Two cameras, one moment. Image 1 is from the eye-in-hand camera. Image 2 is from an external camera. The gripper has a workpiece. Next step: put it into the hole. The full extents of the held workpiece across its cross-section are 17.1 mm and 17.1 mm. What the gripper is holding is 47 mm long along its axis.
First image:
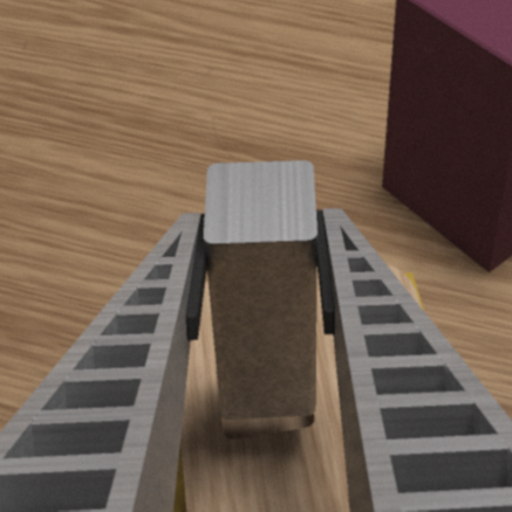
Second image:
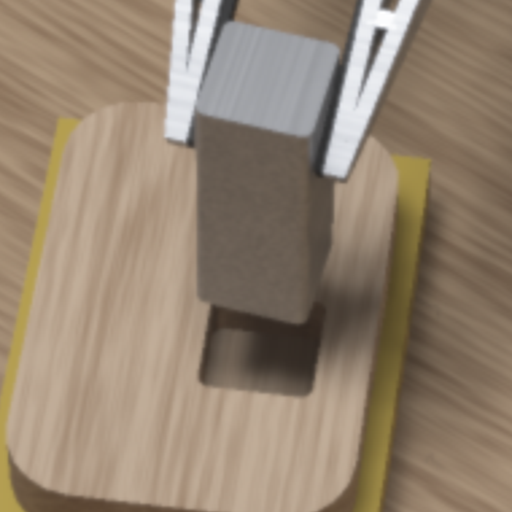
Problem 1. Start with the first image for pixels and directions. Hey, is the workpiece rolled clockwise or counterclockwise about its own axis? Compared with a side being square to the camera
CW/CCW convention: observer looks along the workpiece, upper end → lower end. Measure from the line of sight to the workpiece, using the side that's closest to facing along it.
Clockwise
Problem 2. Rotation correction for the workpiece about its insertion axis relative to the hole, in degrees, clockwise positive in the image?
-7.5
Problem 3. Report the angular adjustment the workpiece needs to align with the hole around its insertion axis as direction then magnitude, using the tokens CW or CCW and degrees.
CCW 7.5
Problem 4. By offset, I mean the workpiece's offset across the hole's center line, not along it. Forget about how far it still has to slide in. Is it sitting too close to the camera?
Yes
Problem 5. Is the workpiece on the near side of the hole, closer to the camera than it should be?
Yes
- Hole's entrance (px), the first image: (264,393)
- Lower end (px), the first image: (268,376)
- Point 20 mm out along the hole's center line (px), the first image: (262,330)
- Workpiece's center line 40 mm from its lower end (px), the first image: (261,230)
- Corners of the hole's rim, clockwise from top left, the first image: (215,363), (301,350), (316,425), (224,440)
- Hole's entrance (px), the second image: (261,343)
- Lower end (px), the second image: (265,267)
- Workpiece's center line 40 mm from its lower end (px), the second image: (267,108)
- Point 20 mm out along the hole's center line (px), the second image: (261,268)
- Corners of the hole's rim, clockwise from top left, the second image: (213,289), (327,302), (311,398), (195,385)
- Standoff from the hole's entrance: 13 mm
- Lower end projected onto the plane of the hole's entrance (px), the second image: (265,315)
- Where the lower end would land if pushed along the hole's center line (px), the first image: (269,416)
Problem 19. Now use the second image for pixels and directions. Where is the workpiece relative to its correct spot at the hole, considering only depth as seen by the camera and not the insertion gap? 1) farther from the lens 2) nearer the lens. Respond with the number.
1
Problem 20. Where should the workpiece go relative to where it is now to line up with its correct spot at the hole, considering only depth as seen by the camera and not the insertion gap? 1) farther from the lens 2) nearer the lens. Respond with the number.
2
